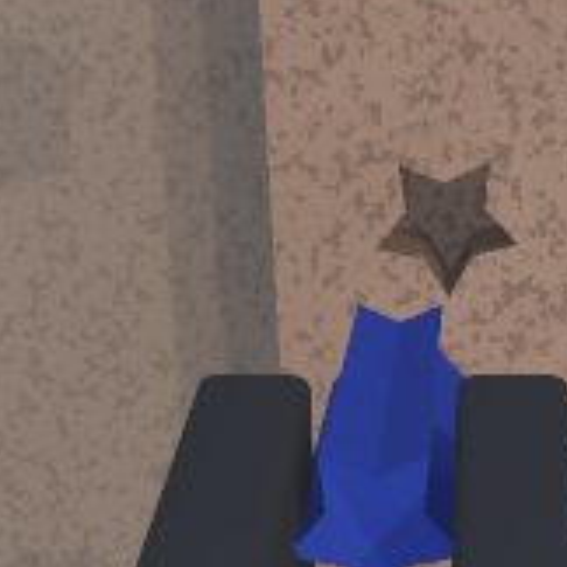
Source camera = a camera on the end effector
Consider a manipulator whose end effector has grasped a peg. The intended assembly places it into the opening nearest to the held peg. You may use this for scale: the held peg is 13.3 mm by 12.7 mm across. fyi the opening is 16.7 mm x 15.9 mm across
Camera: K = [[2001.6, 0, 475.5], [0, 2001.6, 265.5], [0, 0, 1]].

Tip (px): (400, 360)
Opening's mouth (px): (446, 224)
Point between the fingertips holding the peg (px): (385, 473)
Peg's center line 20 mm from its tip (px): (391, 419)
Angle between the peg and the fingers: 6°
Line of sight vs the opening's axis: 11°

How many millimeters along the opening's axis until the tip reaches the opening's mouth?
Can't tell exactly from nearly end-on: about 20 to 44 mm. A look from the side would settle it.
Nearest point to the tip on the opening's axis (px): (439, 297)
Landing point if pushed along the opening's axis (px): (413, 277)

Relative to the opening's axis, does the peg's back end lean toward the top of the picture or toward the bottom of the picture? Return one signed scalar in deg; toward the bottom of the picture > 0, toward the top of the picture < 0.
0

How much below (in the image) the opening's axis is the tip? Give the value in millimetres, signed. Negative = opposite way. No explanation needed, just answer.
+6.3

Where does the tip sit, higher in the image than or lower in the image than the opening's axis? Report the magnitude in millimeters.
Lower, 6.3 mm

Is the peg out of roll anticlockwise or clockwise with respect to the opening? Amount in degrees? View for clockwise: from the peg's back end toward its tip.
Clockwise, 2°

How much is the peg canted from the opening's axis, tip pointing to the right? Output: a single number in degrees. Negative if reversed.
0

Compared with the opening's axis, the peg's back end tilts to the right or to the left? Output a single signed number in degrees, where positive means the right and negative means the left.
0
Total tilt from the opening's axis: 0°
